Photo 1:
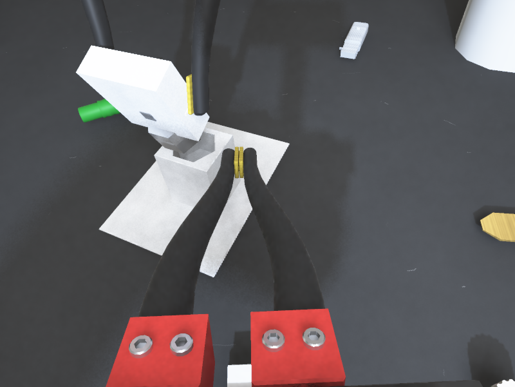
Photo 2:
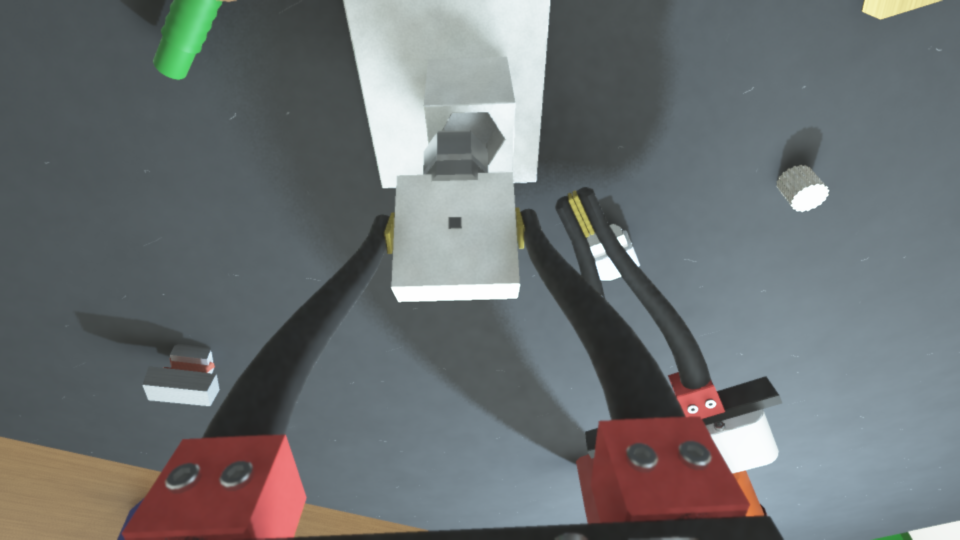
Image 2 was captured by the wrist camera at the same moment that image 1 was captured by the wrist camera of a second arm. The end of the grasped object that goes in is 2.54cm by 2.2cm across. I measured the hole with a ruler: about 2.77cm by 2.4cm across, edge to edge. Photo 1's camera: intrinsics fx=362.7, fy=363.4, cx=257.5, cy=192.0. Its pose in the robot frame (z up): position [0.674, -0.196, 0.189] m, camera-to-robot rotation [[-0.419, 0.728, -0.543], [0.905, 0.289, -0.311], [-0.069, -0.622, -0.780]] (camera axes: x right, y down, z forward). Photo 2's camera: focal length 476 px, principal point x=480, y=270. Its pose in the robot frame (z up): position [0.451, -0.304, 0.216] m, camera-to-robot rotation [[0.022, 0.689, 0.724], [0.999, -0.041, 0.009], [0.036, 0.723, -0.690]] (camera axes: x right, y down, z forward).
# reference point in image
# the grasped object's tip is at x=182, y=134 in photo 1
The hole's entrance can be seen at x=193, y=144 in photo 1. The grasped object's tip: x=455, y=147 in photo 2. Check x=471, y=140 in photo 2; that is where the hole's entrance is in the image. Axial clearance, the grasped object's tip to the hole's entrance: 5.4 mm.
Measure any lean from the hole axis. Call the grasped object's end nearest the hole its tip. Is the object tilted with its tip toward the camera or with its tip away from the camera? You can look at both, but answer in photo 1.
It's tilted 15° with its tip away from the camera.
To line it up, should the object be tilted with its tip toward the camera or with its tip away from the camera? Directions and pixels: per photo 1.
Tilt it 15° with its tip toward the camera.
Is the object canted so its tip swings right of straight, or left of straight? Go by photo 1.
Right
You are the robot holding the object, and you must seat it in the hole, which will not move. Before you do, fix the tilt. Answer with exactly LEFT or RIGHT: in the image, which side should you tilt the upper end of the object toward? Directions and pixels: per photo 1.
RIGHT
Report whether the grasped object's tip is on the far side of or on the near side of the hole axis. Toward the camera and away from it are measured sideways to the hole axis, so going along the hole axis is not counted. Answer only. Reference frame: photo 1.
Far side
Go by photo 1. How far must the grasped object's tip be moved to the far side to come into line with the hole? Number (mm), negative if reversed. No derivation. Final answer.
-4.4
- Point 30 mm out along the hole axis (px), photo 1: x=181, y=102
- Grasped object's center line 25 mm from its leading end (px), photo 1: x=162, y=112
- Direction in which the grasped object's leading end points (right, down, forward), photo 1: [0.23, 0.32, 0.92]
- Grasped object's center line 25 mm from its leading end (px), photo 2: x=456, y=202
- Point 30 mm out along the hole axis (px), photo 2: x=472, y=184
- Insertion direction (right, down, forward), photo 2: [-0.04, -0.72, 0.69]
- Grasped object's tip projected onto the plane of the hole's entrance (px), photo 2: x=455, y=140
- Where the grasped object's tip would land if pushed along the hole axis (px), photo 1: x=185, y=141
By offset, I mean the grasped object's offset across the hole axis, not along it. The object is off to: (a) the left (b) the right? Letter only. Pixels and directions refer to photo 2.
a
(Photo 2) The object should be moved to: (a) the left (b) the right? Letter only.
b
